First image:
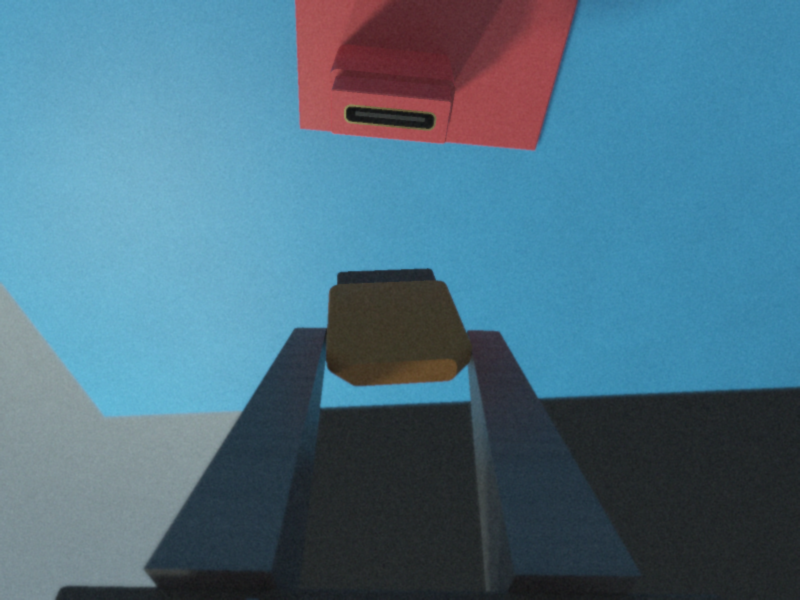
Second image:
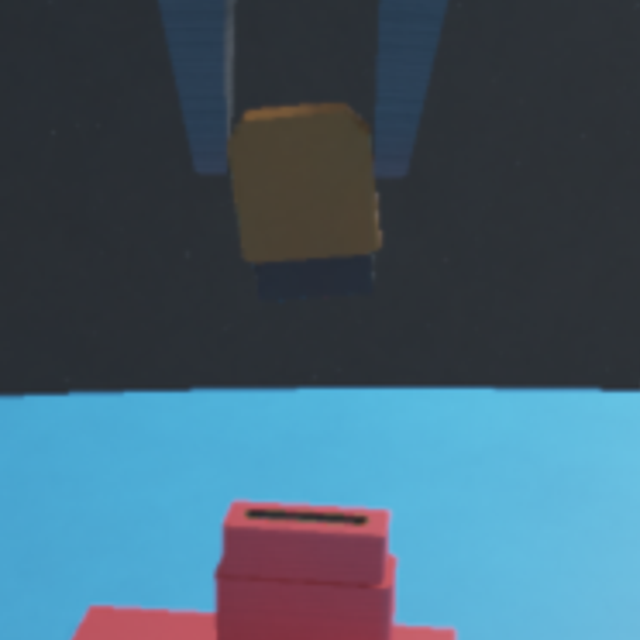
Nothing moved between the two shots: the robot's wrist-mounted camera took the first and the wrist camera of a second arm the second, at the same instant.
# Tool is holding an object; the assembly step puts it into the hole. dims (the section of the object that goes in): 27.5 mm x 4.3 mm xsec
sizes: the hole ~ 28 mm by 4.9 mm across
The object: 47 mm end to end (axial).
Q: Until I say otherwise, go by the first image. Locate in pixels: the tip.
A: (385,276)
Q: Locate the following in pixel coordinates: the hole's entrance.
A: (390,117)
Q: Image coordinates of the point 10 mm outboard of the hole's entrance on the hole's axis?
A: (389,130)
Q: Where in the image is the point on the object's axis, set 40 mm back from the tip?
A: (399,353)
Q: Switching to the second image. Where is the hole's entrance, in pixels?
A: (306,517)
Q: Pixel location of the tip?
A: (317,293)
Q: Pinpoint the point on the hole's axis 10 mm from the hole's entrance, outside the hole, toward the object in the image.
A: (306,477)
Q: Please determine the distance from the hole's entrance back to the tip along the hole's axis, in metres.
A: 0.0452 m
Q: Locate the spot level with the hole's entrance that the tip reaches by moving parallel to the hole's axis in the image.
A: (314,469)
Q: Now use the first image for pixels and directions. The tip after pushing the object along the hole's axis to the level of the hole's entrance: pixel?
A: (389,195)
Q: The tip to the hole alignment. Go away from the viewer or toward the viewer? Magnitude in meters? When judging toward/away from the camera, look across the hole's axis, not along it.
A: toward, 0.0279 m
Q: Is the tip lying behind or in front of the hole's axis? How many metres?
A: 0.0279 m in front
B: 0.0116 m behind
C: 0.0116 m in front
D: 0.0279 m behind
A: D
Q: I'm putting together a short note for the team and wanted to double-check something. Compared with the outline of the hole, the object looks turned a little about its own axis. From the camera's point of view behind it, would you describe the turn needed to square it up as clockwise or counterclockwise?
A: Clockwise
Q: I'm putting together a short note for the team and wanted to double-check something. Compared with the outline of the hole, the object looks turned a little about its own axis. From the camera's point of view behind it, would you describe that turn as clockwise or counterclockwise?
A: Counterclockwise
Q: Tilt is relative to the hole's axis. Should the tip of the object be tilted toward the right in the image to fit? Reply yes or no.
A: yes
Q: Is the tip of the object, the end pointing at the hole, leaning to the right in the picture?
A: No
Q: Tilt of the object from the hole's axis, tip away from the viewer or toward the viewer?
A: away
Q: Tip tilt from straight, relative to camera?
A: 14° away from the camera.
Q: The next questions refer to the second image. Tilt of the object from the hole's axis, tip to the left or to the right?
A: right
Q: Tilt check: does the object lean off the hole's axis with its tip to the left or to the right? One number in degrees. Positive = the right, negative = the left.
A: 7
